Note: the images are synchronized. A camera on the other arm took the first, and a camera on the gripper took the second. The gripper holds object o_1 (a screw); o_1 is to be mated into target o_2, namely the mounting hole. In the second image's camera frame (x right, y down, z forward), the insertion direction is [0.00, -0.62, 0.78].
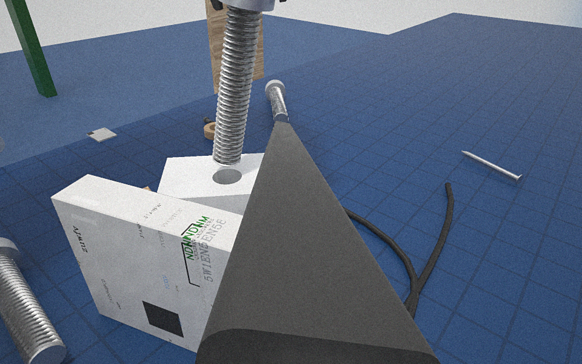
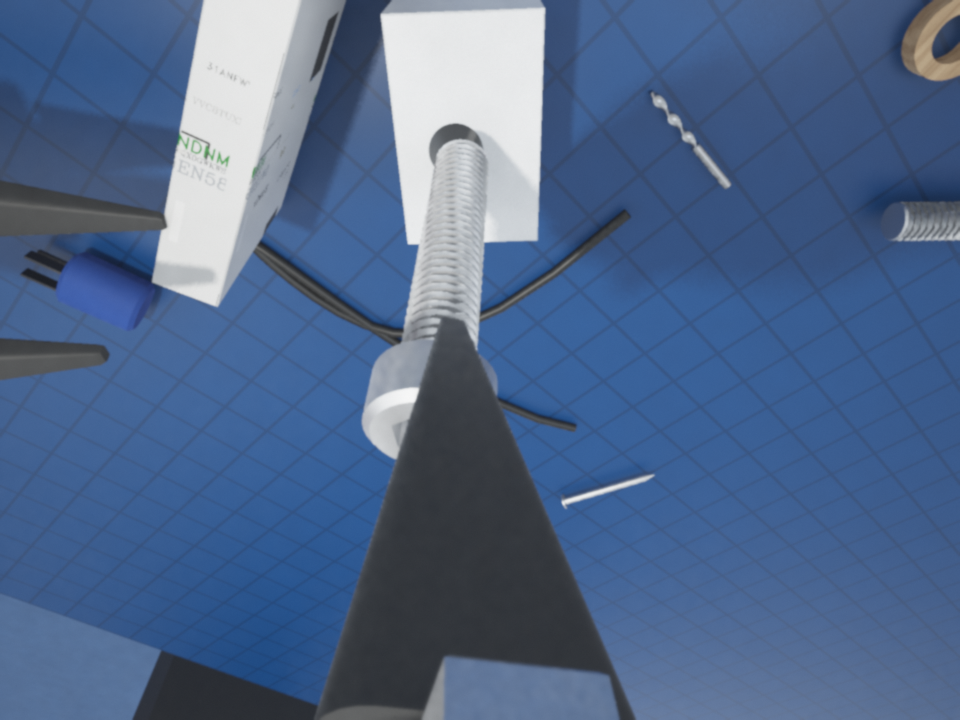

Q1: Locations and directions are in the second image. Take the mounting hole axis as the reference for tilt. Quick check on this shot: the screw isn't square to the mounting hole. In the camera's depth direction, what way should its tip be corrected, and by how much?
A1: Away from the camera, 11°
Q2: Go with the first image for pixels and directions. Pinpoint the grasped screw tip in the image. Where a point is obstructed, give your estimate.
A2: [226, 159]
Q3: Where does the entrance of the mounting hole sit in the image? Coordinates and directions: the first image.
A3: [227, 176]
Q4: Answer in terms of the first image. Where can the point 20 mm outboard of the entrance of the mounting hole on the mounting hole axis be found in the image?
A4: [224, 151]
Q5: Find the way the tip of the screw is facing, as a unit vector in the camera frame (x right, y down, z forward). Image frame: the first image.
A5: [-0.20, 0.80, 0.56]
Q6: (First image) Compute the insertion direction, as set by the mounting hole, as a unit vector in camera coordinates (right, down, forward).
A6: [-0.02, 0.84, 0.55]
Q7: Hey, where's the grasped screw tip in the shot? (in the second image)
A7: [462, 163]
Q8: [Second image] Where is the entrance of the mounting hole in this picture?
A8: [456, 151]
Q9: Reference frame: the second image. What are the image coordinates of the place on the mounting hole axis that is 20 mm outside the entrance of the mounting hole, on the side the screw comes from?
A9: [454, 171]
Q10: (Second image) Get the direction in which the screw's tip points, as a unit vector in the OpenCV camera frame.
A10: [0.05, -0.75, 0.66]
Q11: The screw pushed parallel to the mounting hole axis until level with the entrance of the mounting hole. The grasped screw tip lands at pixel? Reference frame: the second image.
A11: [462, 152]
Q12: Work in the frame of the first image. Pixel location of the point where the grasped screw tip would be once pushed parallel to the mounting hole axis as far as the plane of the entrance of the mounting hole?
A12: [227, 174]
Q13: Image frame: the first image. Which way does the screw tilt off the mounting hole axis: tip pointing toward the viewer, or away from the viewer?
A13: Away
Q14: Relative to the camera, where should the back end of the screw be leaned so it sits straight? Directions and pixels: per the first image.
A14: Away from the camera
